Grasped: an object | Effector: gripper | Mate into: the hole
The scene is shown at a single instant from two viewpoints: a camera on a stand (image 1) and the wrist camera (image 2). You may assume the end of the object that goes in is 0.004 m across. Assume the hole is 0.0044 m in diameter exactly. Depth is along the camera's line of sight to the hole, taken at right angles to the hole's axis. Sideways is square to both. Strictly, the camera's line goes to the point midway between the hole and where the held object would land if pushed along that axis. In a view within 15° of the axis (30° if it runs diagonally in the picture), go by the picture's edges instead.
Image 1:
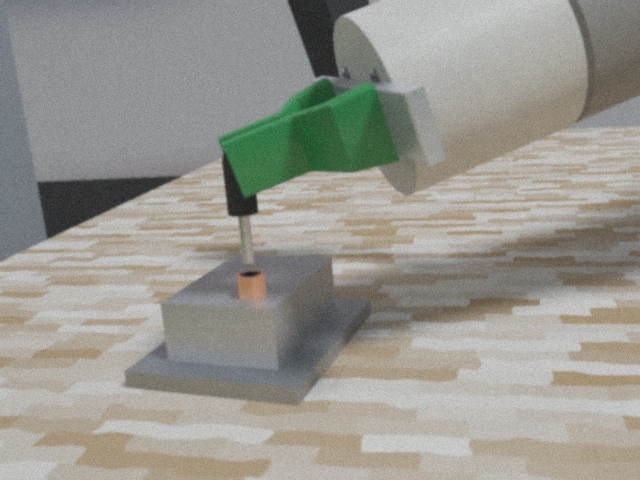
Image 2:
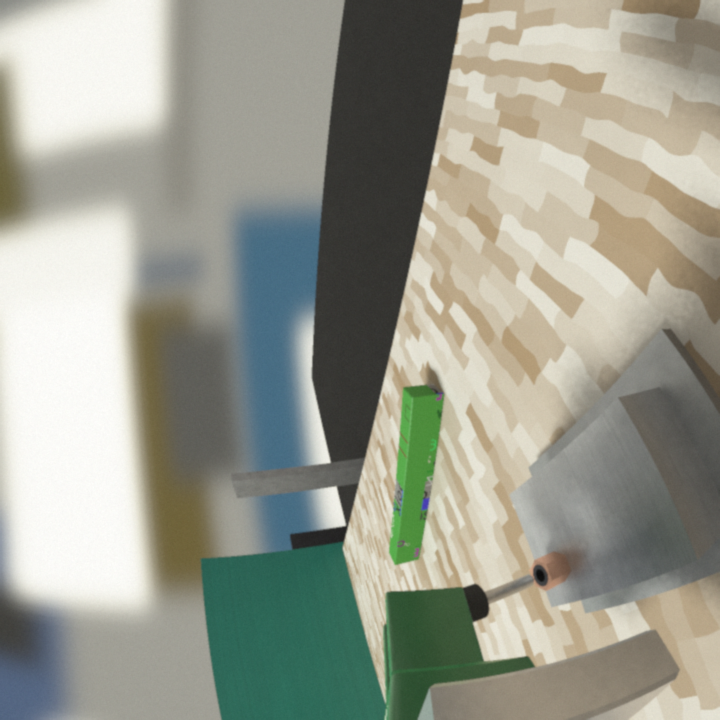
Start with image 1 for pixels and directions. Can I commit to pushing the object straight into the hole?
Yes. It's lined up and straight, so slide it straight in.
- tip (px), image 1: (249, 264)
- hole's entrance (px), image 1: (250, 274)
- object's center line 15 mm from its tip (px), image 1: (244, 221)
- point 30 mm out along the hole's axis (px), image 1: (240, 188)
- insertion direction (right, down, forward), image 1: [0.08, 0.96, 0.25]
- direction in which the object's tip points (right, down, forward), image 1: [0.08, 0.96, 0.25]
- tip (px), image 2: (531, 579)
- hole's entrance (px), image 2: (540, 575)
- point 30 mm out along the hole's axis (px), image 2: (451, 610)
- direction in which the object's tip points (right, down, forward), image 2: [0.96, -0.08, 0.26]
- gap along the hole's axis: 3.6 mm
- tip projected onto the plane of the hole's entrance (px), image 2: (540, 575)
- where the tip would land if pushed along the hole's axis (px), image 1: (250, 274)
